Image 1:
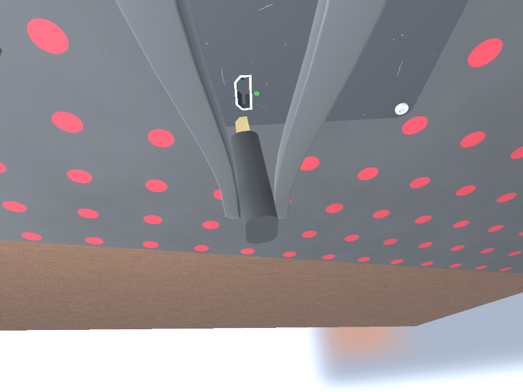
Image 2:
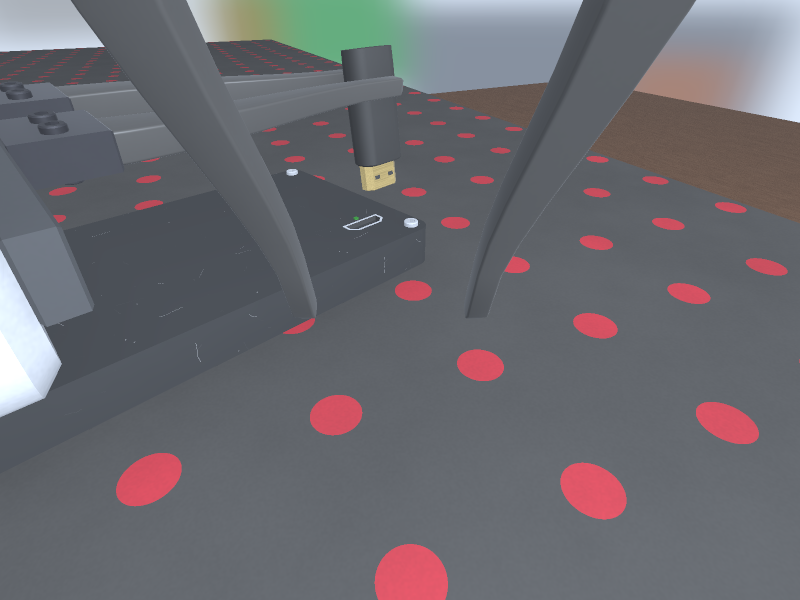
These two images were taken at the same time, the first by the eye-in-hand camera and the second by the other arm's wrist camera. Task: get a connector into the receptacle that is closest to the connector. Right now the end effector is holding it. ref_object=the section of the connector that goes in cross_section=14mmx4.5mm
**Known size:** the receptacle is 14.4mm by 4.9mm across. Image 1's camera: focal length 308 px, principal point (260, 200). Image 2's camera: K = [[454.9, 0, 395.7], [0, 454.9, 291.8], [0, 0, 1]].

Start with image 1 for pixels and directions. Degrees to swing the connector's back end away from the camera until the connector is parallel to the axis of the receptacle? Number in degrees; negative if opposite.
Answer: 1

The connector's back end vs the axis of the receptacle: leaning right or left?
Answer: Right

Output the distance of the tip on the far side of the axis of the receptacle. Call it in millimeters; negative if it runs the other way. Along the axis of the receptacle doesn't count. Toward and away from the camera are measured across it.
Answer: 7.2

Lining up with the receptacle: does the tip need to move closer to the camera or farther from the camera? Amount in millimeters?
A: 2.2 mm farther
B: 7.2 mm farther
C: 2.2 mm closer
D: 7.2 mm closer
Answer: D
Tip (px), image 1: (241, 130)
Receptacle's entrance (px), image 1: (243, 93)
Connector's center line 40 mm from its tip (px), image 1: (259, 217)
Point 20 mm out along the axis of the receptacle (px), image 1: (245, 129)
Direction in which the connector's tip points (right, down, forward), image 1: [-0.17, -0.81, 0.56]
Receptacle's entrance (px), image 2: (365, 222)
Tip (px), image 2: (381, 185)
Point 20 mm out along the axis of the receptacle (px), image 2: (362, 170)
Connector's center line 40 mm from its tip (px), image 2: (368, 63)
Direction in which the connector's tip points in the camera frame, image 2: [0.09, 0.86, 0.50]
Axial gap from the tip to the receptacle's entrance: 12.9 mm
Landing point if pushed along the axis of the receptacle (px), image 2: (382, 218)
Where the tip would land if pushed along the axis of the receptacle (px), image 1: (240, 108)
